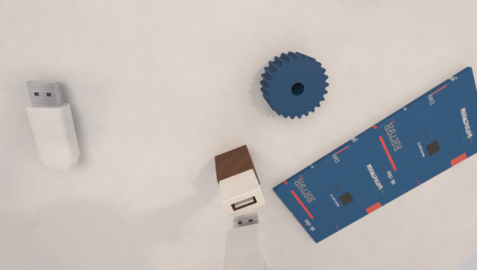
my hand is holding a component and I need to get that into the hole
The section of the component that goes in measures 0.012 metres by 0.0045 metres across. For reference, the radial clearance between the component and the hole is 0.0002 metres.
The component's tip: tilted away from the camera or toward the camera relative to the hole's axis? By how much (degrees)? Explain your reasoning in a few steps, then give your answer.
Tip at (246,217)
20 mm back along its center line: (246,247)
If it were straight, that would be at (254,254)
The difference has a component of 6.7 px toward the camera
At about 1.46 px/mm, that's 6.7 / 1.46 = 4.6 mm
Its rear end leans asin(4.6 / 20) = 13° that way, so its tip points away from the camera
Answer: Away, 13 deg
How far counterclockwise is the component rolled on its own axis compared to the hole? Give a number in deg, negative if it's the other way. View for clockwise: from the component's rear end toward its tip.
-5
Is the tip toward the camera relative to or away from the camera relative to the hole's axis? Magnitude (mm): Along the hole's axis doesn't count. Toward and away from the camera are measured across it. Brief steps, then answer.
Tip at (246,217), hole at (244,203)
Gap along the axis ≈ 2.4 mm
Pushed straight in, it lands at (245,214)
Its miss has a component of 10.7 px away from the camera
Scale that way ≈ 1.43 px/mm
Offset = 10.7 / 1.43 = 7.5 mm
Answer: Away, 7.5 mm
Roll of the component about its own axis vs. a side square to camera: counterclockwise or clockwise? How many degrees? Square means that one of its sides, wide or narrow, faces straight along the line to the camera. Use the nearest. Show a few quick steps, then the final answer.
Across its tip, its midline runs from (234,220) to (258,215)
Square to the camera, that would run from (234,217) to (258,217)
So it's rolled about 13° counterclockwise
Answer: Counterclockwise, 13 deg
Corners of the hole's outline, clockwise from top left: (230,204), (254,195), (257,202), (233,211)
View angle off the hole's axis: 46 deg
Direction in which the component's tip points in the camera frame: [0.02, -0.32, 0.95]
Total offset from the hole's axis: 7.5 mm
